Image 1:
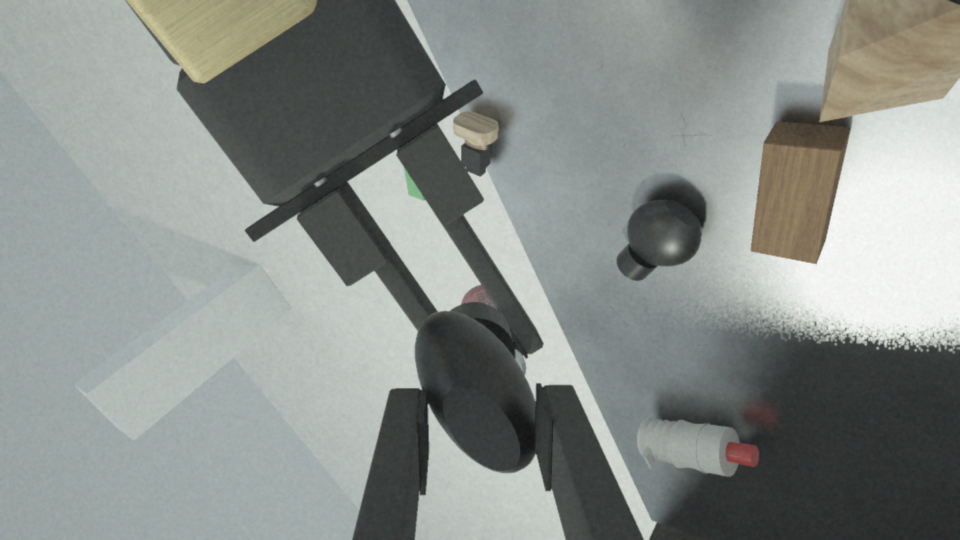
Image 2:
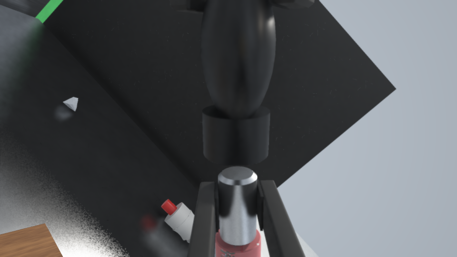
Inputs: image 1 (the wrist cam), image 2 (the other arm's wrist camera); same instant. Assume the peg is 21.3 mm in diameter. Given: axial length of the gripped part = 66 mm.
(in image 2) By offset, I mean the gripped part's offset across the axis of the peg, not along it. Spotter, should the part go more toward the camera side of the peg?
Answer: No
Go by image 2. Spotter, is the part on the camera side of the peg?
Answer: Yes
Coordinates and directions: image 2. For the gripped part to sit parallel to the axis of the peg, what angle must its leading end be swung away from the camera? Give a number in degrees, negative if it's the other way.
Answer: -2
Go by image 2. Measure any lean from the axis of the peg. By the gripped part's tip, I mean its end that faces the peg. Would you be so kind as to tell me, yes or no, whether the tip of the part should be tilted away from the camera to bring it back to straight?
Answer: No
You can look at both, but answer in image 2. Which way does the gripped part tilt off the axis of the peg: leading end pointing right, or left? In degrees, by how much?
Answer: left, 1°
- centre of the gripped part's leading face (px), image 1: [473, 336]
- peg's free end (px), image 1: [501, 371]
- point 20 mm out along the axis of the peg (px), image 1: [507, 394]
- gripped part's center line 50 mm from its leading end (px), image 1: [479, 399]
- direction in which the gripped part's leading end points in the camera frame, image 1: [-0.05, -0.25, 0.97]
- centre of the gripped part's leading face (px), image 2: [235, 152]
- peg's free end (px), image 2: [237, 172]
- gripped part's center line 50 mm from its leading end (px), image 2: [236, 24]
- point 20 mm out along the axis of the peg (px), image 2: [237, 137]
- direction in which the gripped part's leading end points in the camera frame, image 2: [0.00, 0.95, 0.32]
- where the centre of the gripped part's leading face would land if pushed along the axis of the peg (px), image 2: [236, 200]
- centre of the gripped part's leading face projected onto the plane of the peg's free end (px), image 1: [469, 316]
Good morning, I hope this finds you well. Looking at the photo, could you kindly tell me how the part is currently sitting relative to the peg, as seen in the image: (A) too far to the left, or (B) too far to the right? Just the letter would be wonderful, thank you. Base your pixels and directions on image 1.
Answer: A
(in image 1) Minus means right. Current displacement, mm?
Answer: 7.7 mm
